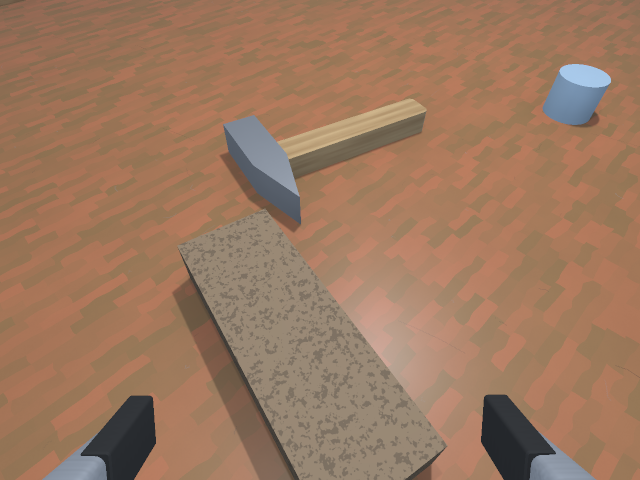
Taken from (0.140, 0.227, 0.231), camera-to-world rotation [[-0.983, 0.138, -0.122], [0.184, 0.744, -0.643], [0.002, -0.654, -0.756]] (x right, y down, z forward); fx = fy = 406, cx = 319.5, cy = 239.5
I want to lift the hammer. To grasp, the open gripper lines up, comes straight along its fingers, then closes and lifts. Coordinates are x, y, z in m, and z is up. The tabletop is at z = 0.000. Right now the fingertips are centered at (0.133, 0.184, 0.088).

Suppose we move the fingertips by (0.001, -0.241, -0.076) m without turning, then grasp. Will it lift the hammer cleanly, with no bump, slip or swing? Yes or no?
Yes
